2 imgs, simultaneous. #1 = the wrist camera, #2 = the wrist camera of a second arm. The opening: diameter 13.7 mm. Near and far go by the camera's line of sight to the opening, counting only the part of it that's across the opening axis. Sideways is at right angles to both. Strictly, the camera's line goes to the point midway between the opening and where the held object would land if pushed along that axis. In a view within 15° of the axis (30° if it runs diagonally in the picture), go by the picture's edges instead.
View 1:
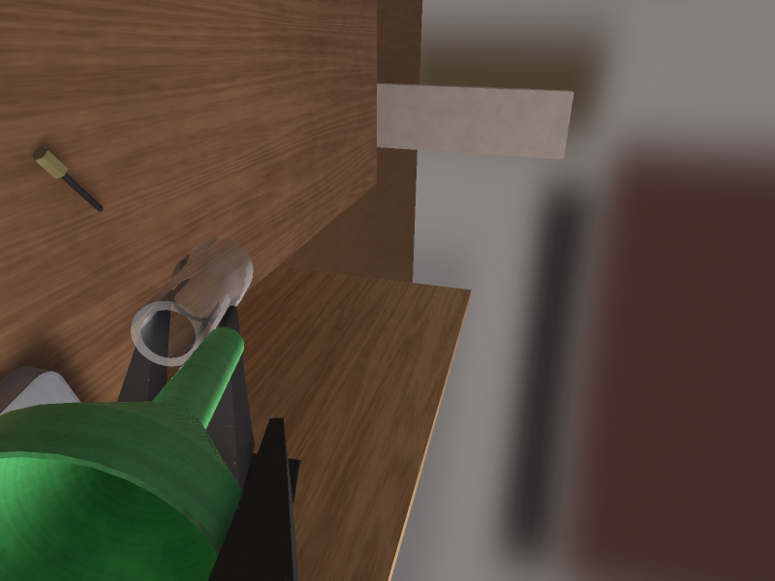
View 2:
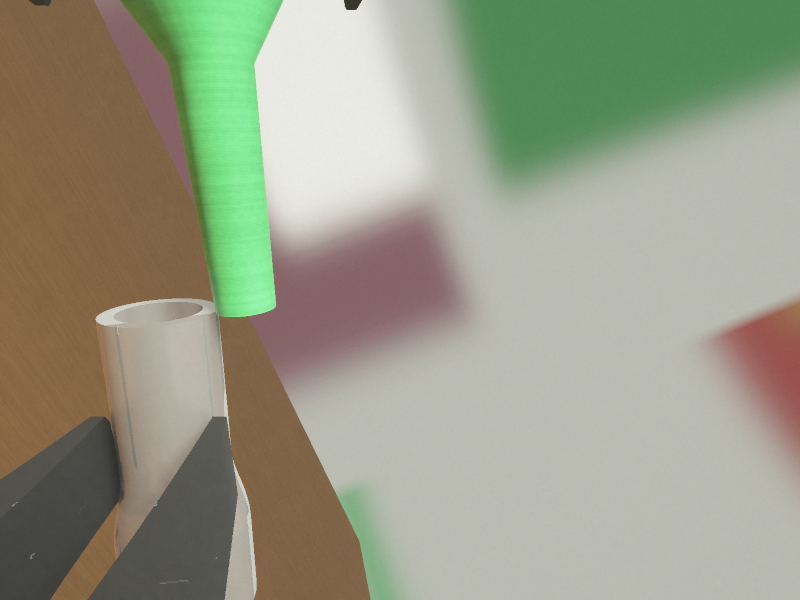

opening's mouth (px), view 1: [168, 334]
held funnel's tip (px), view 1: [225, 343]
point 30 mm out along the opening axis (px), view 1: [120, 394]
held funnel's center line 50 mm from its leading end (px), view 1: [144, 468]
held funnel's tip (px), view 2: [246, 308]
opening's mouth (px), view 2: [159, 311]
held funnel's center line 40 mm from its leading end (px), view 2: [210, 50]
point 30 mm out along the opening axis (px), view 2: [136, 123]
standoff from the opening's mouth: 0.4 mm
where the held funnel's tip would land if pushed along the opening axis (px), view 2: [246, 311]
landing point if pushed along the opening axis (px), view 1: [225, 343]
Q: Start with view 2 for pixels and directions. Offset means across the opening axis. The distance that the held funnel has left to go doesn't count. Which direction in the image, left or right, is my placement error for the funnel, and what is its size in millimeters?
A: Right, 13.6 mm
